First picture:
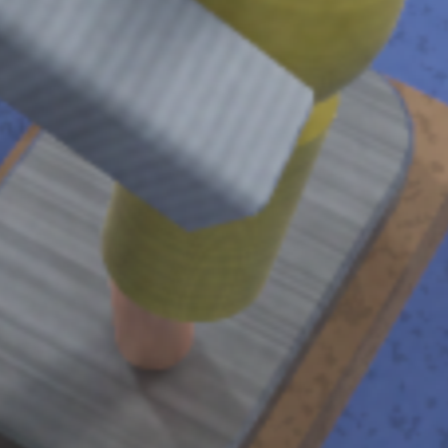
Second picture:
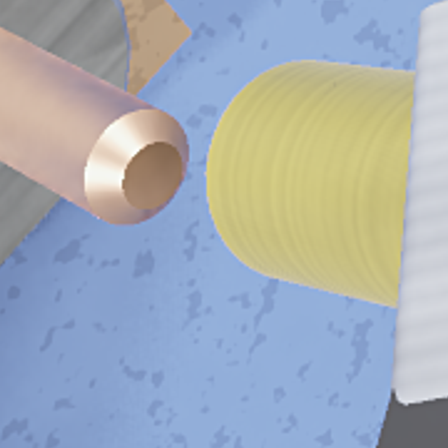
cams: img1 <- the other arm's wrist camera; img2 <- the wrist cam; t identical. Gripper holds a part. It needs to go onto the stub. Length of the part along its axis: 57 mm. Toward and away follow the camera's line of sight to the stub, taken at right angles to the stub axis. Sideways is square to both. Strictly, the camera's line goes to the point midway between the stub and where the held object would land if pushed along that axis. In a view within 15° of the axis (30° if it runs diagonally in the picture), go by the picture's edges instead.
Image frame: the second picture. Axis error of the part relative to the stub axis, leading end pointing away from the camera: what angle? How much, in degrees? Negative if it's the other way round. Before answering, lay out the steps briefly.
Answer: If it were straight, the part would be seen about 44° from end-on
It's seen about 33° from end-on
Its tail end leans 44 - 33 = 11° closer to the camera, so its leading end points farther from the camera
Answer: 11
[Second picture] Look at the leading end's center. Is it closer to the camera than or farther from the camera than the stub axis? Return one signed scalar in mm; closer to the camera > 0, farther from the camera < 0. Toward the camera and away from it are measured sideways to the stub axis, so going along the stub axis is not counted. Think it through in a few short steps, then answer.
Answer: The second picture: leading end at (301, 169), stub at (152, 175)
The first picture: leading end at (184, 254), stub at (148, 223)
Let g be the gap along the axis, d the offset away from the second picture's camera, and s the offset downward in the second picture
s ≈ -4.6 mm
In the second picture it looks 7.8 mm out along the axis: 0.65 g + 0.76 d + 0.02 s = 7.8
In the first picture it looks -2.7 mm out along the axis: 0.48 g - 0.84 d + 0.27 s = -2.7
Solving: g = 6.1 mm, d = 5.2 mm
Answer: -5.2
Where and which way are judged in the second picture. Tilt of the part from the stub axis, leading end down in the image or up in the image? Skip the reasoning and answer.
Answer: Down
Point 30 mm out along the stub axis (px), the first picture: (139, 22)
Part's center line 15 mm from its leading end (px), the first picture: (224, 136)
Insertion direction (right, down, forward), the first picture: [-0.02, 0.51, 0.86]
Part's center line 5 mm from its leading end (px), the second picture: (345, 177)
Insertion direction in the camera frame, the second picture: [-0.73, -0.26, 0.63]
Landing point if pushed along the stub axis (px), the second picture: (243, 140)
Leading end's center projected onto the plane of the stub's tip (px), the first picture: (185, 287)
